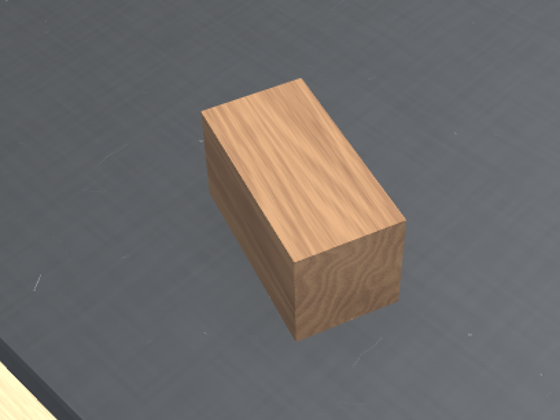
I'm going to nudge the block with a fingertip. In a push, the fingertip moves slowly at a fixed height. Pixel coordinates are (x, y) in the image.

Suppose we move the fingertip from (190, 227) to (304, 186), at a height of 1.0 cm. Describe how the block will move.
It slides, and turns clockwise by about 40° (seen from above).
